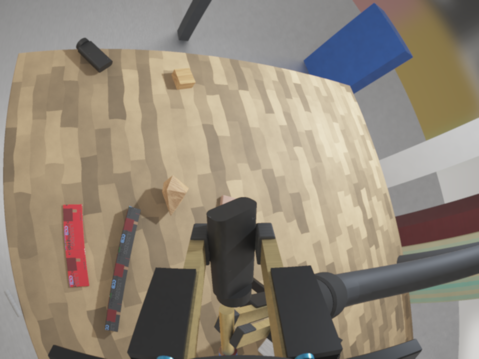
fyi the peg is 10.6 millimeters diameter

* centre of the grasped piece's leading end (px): [233, 294]
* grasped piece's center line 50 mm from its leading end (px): [232, 231]
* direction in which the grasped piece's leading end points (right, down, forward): [0.00, 0.91, 0.41]
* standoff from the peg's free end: 18.5 mm
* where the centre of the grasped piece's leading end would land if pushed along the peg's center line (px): [233, 312]
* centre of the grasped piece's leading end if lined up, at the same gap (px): [225, 290]
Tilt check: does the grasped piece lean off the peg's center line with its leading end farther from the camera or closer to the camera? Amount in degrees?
farther, 4 degrees
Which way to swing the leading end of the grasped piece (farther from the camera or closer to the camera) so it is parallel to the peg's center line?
closer
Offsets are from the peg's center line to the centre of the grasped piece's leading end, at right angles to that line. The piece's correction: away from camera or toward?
Away from the camera.
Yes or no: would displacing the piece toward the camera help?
No
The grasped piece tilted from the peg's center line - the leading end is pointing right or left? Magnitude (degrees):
right, 1 degree
